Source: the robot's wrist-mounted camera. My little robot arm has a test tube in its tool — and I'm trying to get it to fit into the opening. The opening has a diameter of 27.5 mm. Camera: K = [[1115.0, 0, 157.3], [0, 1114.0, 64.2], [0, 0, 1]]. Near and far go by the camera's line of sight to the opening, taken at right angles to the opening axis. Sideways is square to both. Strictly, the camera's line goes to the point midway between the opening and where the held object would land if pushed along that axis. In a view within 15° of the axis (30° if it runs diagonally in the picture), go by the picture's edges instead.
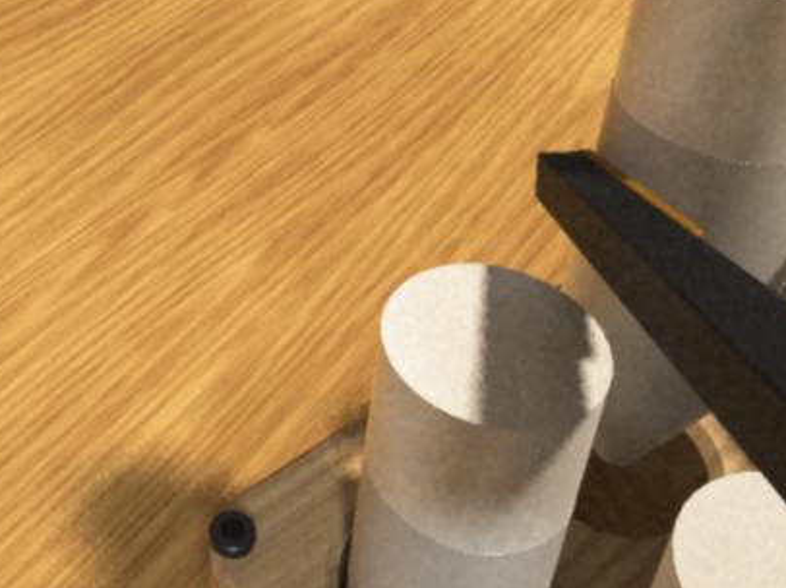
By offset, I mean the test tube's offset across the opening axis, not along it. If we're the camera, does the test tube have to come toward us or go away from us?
away from us
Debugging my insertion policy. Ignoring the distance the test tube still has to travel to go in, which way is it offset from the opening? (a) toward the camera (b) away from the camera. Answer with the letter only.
a
